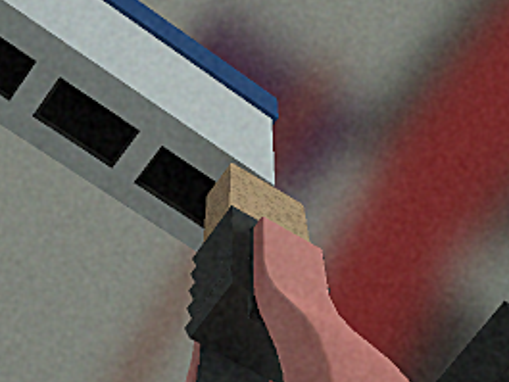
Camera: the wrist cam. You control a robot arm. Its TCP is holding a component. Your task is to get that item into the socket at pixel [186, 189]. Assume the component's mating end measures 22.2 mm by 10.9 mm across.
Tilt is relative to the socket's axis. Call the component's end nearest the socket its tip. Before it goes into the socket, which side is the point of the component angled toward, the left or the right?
It's angled toward the left.

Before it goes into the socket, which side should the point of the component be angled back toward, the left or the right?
It should be angled back toward the right.

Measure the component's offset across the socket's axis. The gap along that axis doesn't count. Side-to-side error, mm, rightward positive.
18 mm

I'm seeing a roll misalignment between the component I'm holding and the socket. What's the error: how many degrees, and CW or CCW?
3° CCW

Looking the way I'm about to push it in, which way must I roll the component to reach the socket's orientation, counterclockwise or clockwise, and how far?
Clockwise, 3°.

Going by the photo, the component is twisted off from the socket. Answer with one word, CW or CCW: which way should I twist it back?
CW

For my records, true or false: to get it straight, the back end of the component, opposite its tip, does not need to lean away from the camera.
True

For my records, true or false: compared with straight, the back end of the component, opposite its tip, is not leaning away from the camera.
False

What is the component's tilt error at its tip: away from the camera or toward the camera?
The tip is off by 2° toward the camera.

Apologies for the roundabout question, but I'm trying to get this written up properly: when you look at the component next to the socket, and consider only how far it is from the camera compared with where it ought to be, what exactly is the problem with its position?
It's too close to the camera

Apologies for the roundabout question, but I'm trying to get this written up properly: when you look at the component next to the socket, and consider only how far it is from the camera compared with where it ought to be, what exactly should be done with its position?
Move it farther from the camera

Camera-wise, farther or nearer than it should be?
Nearer
